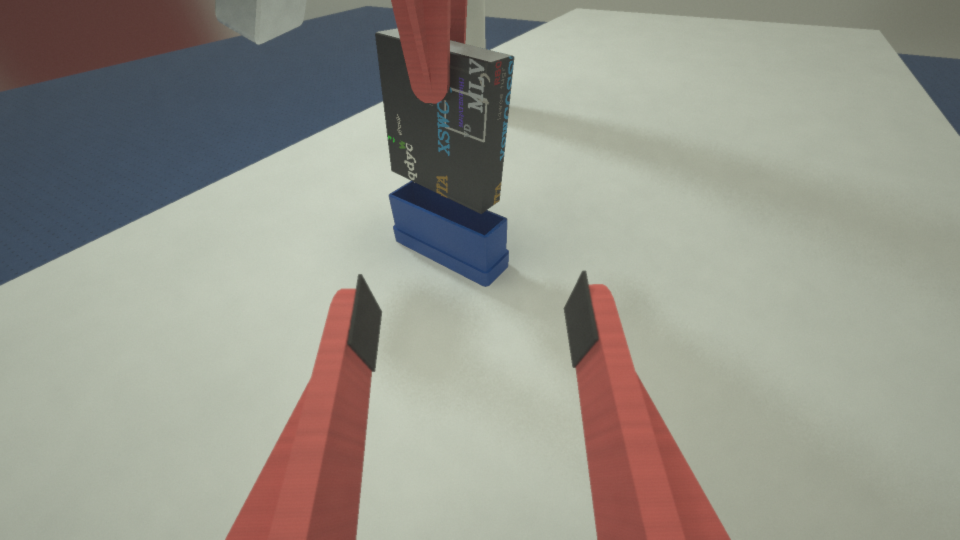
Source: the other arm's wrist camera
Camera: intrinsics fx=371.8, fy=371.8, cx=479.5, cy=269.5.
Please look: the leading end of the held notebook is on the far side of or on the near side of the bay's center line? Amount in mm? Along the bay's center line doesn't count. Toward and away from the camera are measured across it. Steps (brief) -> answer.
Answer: Lower end at (443, 186), bay at (445, 205)
Gap along the axis ≈ 8.9 mm
Pushed straight in, it lands at (444, 196)
Its miss has a component of 9.2 px to the far side
Scale that way ≈ 0.76 px/mm
Offset = 9.2 / 0.76 = 12.1 mm
So: far side, 12.1 mm
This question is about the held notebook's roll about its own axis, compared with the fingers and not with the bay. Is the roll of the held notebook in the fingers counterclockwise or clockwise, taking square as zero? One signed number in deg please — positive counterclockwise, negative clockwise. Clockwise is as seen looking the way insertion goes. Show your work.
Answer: Across its lower end, its midline runs from (401, 167) to (490, 208)
Square in the fingers, that would run from (387, 178) to (500, 194)
So it's rolled about 27° clockwise
So: -27
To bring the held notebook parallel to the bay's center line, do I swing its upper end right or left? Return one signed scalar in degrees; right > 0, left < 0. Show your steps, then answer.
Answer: Lower end at (443, 186)
50 mm back along its center line: (442, 116)
If it were straight, that would be at (436, 116)
The difference has a component of 5.9 px right
At about 1.59 px/mm, that's 5.9 / 1.59 = 3.7 mm
Its upper end leans asin(3.7 / 50) = 4° that way, so its lower end points left
So: -4
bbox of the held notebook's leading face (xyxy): [392, 162, 498, 214]
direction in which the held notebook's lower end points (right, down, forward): [-0.05, 0.73, 0.68]
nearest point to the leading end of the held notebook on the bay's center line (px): (443, 195)
